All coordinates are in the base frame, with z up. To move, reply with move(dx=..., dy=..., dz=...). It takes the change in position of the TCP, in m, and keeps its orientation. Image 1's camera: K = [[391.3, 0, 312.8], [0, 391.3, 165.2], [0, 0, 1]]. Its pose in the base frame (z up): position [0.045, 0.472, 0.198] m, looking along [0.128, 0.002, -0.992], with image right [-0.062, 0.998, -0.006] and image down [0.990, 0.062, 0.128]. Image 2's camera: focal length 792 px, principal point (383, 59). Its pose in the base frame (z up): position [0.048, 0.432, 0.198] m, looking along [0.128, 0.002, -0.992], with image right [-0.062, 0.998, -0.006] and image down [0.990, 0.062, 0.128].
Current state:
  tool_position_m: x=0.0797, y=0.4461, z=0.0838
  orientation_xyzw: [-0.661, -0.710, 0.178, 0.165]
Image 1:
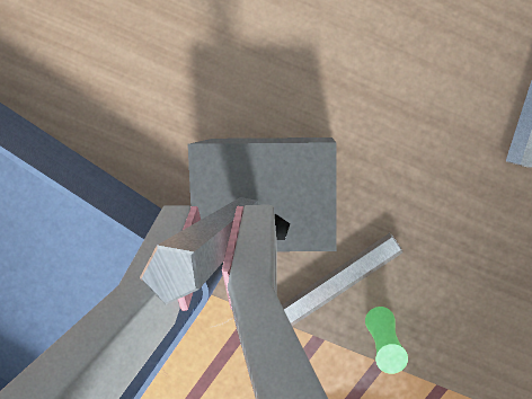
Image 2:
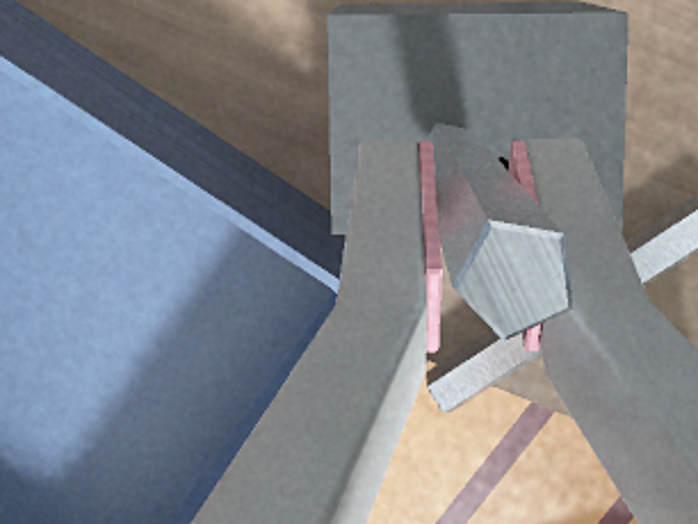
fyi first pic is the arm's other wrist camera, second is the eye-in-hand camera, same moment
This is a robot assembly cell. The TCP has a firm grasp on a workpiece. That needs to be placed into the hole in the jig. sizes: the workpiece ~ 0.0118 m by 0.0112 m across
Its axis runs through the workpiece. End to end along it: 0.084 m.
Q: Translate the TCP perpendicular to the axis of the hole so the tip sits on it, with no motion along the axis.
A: move(dx=0.0079, dy=0.0118, dz=0.0000)

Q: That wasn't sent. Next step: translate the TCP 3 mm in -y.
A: move(dx=0.0000, dy=-0.0030, dz=0.0000)

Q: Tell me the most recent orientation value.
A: [-0.661, -0.710, 0.178, 0.165]
